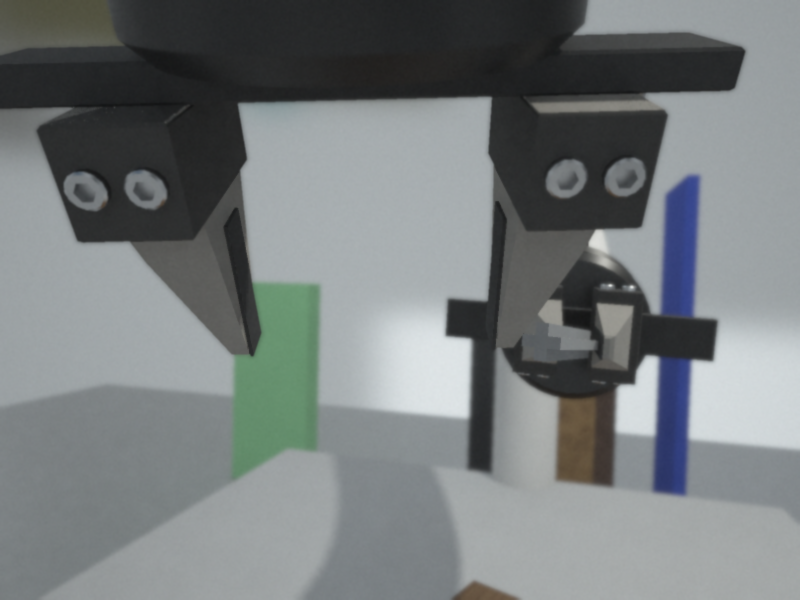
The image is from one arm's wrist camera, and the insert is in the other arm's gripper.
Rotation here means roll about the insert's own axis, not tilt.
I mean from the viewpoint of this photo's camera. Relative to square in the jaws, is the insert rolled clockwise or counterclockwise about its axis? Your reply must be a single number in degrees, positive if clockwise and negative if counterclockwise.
1
